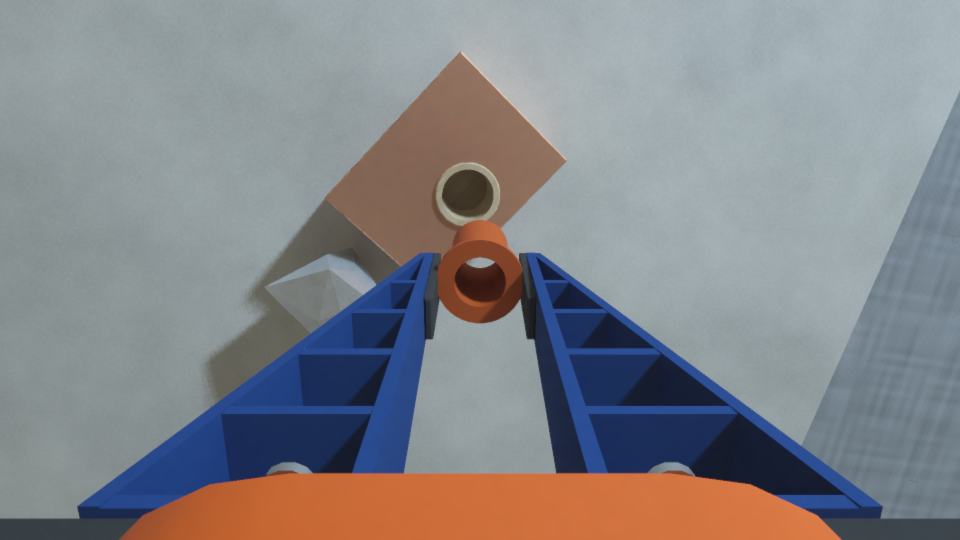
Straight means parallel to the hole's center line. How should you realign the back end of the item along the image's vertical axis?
Tilt it up

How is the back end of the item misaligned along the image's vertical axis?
Tilted down

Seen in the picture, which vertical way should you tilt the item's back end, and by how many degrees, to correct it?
Up, 3°

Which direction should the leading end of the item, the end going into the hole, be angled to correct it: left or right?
left

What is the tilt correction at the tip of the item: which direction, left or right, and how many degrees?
Left, 5°

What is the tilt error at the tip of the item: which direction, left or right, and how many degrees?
Right, 5°

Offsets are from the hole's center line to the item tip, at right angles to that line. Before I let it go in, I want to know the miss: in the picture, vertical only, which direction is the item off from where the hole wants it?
Down
